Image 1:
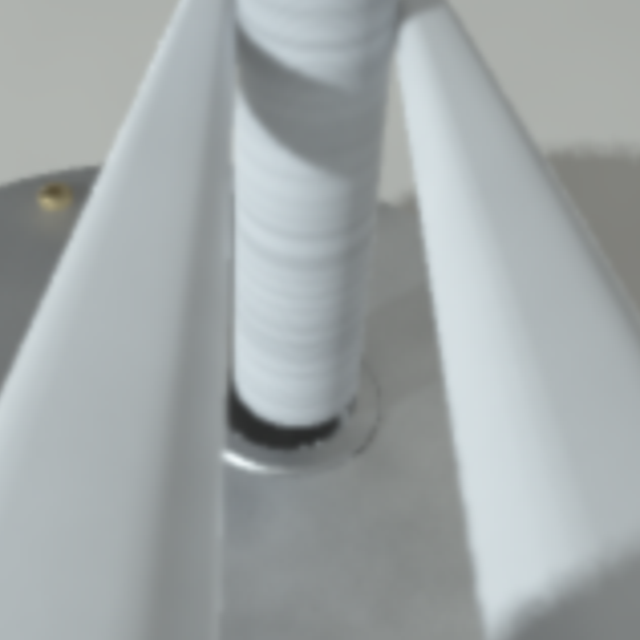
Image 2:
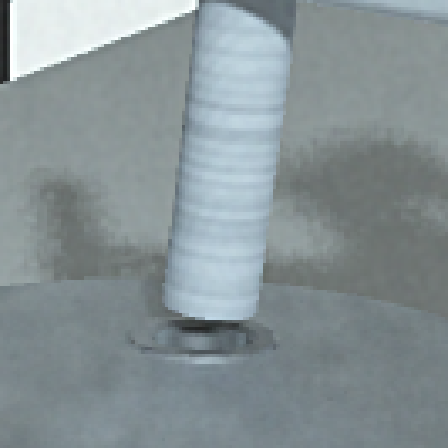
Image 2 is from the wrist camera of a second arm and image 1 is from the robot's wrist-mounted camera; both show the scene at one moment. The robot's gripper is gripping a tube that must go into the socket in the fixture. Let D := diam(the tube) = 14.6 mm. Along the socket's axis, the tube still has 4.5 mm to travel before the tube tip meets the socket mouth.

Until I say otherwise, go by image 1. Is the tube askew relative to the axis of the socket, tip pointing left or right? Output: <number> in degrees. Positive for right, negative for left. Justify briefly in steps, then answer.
Tip at [296, 376]
50 mm back along its center line: [314, 46]
If it were straight, that would be at [311, 19]
The difference has a component of 3.4 px right
At about 10.58 px/mm, that's 3.4 / 10.58 = 0.3 mm
Its top leans asin(0.3 / 50) = 0° that way
Answer: 0
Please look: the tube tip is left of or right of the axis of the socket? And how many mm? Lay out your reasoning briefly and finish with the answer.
Tip at [296, 376], socket at [285, 397]
Gap along the axis ≈ 4.5 mm
Pushed straight in, it lands at [295, 401]
Its miss has a component of 9.9 px right
Scale that way ≈ 8.25 px/mm
Offset = 9.9 / 8.25 = 1.2 mm
Answer: Right, 1.2 mm
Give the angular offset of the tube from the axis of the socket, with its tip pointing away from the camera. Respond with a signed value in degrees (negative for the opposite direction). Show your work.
Tip at [296, 376]
50 mm back along its center line: [314, 46]
If it were straight, that would be at [311, 19]
The difference has a component of 25.0 px toward the camera
At about 5.6 px/mm, that's 25.0 / 5.6 = 4.5 mm
Its top leans asin(4.5 / 50) = 5° that way, so its tip points away from the camera
Answer: +5
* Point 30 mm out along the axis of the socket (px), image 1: [292, 211]
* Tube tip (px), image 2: [209, 304]
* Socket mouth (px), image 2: [201, 333]
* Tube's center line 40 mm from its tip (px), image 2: [242, 44]
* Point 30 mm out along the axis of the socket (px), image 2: [209, 140]
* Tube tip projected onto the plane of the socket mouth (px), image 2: [208, 332]
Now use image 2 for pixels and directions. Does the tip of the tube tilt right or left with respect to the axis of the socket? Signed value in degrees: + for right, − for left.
-5
